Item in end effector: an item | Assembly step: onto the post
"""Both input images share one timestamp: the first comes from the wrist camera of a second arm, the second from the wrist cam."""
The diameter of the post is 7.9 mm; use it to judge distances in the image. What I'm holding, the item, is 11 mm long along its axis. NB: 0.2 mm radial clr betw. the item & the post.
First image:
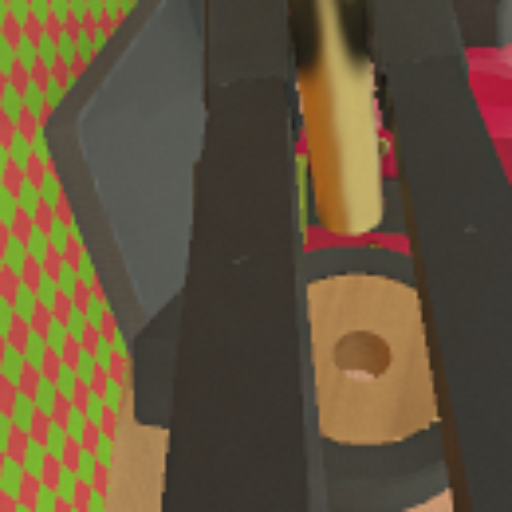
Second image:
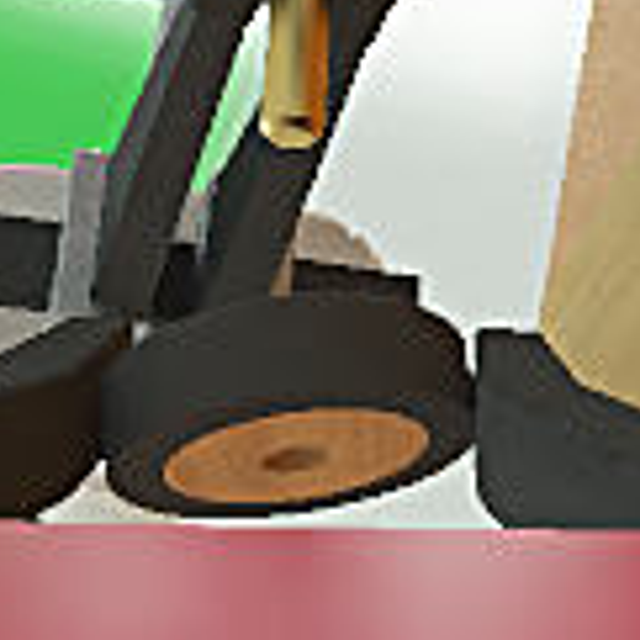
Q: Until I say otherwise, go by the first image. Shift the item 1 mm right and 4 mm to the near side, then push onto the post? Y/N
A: No. Swing the item's back end 8.8 deg right and 6.8 deg to the near side, pivoting on its leading end. Then make that move, and push it straight on.
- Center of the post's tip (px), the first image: (351, 217)
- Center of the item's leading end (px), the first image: (362, 355)
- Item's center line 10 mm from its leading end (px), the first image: (356, 390)
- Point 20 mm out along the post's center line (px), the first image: (364, 324)
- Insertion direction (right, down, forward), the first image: [-0.08, -0.83, -0.55]
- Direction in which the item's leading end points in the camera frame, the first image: [0.08, -0.77, -0.64]
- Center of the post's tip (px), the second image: (291, 138)
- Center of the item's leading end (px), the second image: (287, 369)
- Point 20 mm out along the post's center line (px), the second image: (279, 288)
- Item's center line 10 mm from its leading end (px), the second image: (297, 452)
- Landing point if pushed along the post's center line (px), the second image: (304, 126)
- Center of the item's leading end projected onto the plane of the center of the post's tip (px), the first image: (342, 197)
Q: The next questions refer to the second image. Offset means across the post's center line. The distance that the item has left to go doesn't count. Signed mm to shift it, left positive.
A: 2 mm
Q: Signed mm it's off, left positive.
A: -2 mm
